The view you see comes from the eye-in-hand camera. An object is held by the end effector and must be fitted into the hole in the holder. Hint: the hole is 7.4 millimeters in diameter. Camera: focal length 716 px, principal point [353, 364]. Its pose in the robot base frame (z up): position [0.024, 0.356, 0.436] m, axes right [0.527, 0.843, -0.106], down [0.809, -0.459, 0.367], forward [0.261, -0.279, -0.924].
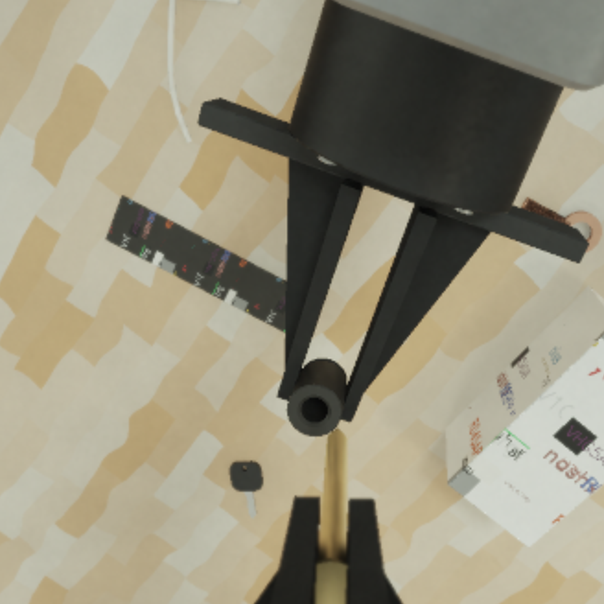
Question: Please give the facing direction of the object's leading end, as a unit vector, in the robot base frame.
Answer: [0.02, -0.14, -0.99]
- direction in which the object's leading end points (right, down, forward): [-0.01, -0.28, 0.96]
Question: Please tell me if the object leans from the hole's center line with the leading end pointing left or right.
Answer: left
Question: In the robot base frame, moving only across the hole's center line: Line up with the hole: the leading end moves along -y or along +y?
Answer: -y
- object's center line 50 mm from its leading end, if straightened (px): [317, 533]
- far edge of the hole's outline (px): [311, 423]
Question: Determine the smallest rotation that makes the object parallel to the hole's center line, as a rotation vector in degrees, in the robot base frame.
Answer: [2, -2, 0]
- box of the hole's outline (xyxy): [300, 398, 327, 424]
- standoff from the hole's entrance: 2.14 cm
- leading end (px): [337, 429]
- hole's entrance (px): [314, 411]
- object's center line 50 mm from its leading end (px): [333, 534]
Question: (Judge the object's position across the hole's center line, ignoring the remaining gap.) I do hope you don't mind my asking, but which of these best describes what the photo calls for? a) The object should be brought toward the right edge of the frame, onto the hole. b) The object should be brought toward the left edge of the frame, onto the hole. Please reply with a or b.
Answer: b
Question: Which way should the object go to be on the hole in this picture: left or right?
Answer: left
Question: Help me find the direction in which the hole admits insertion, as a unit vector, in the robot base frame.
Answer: [0.05, -0.10, -0.99]
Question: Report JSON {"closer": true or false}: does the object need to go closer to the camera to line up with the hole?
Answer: {"closer": false}
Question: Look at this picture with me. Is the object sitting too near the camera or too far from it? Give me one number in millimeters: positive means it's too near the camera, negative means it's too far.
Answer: +4.9 mm
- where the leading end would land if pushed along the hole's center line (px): [342, 400]
